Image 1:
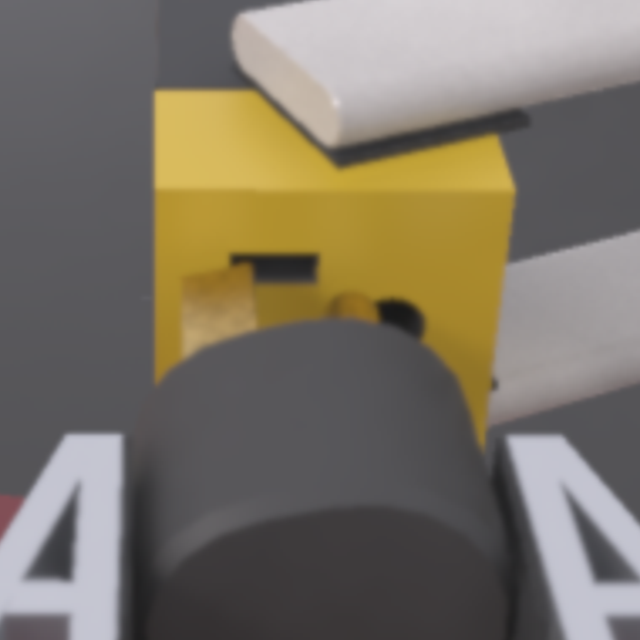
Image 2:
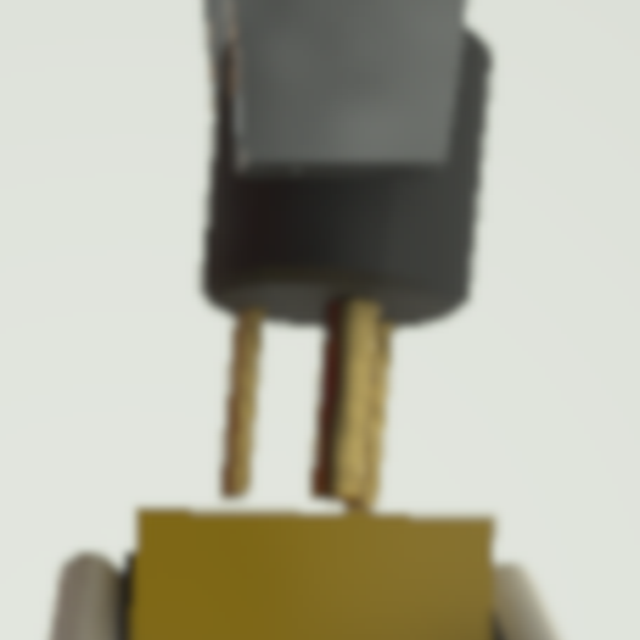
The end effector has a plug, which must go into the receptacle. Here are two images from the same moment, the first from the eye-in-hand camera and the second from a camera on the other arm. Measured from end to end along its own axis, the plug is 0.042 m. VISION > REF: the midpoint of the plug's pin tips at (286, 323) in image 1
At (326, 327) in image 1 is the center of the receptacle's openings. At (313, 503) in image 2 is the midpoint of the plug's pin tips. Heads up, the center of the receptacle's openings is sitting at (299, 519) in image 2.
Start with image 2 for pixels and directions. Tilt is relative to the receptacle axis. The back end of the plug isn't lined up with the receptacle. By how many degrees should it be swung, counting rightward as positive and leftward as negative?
-3°
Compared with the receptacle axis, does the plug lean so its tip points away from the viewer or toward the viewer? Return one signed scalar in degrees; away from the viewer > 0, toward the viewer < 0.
0
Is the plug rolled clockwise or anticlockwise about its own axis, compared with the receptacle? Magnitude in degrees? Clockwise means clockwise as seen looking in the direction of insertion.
13° anticlockwise
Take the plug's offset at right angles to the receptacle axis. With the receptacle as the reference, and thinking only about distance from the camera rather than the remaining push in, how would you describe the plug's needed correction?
Closer to the camera
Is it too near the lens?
No
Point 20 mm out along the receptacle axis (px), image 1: (345, 464)
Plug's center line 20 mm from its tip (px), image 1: (303, 451)
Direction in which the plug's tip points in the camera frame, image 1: [-0.01, -0.46, 0.89]
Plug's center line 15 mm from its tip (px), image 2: (327, 342)
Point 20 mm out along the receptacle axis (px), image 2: (306, 298)
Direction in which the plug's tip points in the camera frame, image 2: [-0.08, 0.99, 0.07]
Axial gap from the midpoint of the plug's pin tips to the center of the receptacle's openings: 1.7 mm
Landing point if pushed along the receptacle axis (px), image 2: (313, 521)
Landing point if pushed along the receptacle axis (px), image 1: (285, 312)
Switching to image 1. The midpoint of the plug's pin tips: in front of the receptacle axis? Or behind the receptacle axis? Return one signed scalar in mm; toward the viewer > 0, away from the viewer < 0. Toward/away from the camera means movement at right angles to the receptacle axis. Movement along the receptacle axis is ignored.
2.1
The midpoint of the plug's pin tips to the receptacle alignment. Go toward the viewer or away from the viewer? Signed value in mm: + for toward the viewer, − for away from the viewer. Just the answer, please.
-2.1
